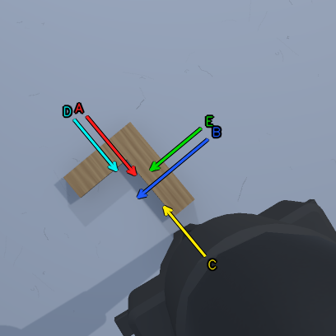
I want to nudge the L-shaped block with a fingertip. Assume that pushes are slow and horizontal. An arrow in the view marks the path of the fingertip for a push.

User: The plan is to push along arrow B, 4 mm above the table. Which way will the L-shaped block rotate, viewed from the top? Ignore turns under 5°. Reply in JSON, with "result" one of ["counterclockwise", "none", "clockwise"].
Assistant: {"result": "clockwise"}
